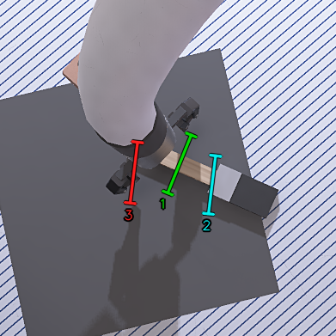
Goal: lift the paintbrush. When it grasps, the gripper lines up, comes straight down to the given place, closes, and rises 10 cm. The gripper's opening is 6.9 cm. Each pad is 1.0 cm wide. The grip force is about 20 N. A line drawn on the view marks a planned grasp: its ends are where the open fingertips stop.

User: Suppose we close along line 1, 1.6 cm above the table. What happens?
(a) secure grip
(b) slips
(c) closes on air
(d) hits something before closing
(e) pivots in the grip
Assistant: c
